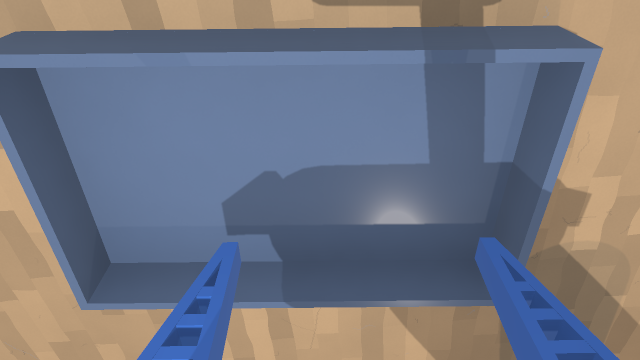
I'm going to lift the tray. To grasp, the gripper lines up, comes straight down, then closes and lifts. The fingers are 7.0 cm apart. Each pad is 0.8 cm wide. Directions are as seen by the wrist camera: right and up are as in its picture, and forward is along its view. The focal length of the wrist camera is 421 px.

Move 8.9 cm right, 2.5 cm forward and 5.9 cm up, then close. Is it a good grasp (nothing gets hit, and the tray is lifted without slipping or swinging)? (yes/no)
yes

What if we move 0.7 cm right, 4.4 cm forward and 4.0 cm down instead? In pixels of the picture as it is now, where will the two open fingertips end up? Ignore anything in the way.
(277, 331) and (452, 329)
